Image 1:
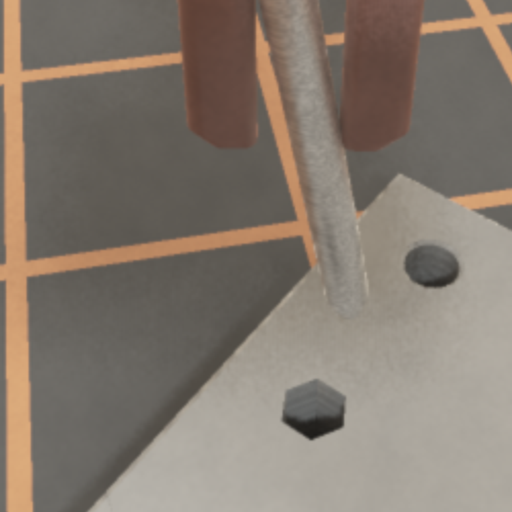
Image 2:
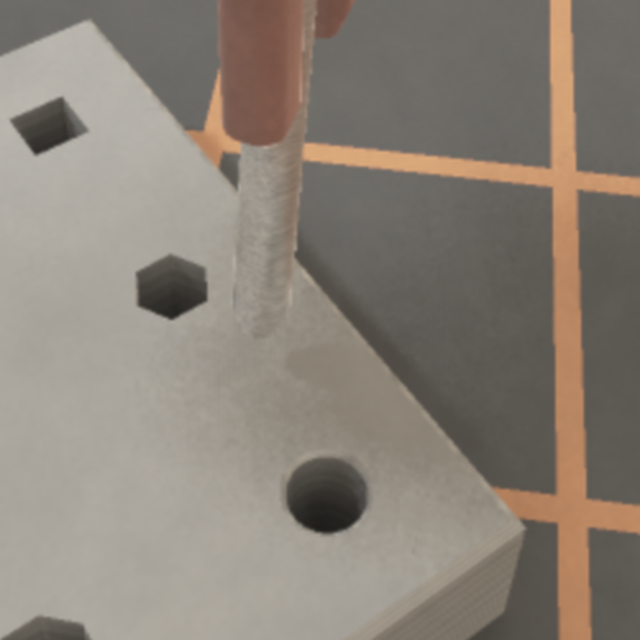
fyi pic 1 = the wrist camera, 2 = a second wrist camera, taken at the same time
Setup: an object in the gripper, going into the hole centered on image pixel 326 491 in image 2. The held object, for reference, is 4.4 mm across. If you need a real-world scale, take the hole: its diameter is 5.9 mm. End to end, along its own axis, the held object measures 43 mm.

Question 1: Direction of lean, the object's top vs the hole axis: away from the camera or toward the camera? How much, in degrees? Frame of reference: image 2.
away, 9°
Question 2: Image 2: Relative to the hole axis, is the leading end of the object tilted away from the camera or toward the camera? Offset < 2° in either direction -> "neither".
toward
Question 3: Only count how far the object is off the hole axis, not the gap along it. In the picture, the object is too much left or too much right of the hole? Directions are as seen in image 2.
Too much left
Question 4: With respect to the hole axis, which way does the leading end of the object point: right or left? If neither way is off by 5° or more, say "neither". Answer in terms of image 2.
neither
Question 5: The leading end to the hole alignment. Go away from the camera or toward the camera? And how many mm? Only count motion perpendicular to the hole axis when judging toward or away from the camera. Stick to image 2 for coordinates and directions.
toward, 11 mm
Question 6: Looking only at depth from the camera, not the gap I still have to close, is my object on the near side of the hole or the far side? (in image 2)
It's on the far side.
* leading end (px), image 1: (349, 309)
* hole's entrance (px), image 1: (432, 263)
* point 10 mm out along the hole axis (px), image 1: (441, 199)
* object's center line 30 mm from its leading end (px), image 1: (304, 82)
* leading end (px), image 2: (259, 327)
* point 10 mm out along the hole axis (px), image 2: (331, 415)
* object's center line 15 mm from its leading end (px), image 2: (270, 174)
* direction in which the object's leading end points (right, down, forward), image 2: [-0.07, 0.84, 0.54]
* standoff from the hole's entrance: 3 mm
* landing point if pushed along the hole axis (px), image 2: (259, 353)
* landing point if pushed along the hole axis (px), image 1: (348, 329)
